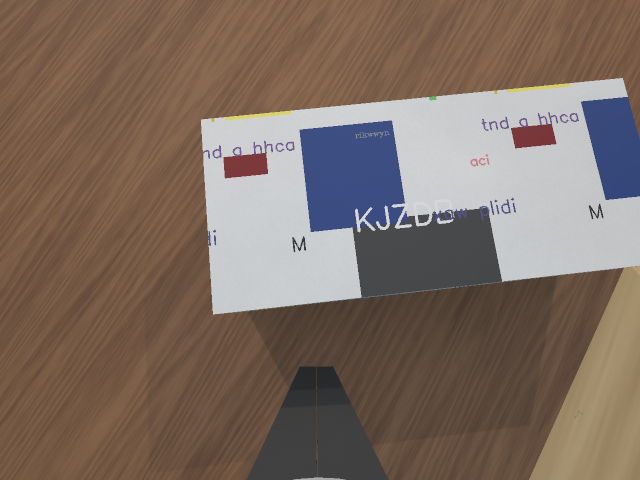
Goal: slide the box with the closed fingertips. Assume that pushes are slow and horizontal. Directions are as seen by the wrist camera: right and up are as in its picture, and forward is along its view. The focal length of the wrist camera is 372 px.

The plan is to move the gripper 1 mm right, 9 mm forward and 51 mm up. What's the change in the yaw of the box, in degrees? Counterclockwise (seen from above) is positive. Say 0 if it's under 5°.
-17
